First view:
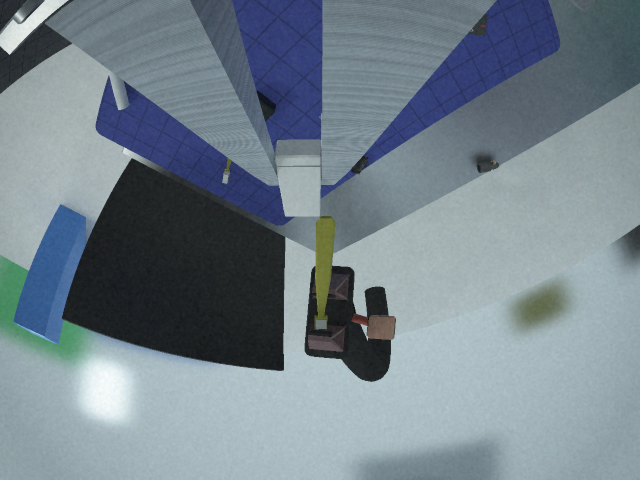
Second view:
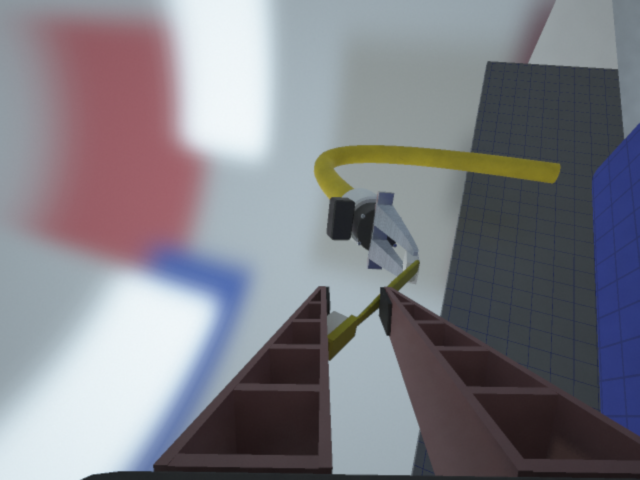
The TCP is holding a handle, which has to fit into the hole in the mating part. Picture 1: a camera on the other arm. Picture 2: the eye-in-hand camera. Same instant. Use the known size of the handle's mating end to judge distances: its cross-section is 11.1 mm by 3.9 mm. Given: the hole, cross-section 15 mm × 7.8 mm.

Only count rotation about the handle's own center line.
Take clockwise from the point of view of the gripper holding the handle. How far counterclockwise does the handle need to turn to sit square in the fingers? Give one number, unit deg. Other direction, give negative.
7.7

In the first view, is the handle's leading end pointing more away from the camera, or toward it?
Toward

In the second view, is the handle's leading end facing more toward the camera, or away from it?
Away
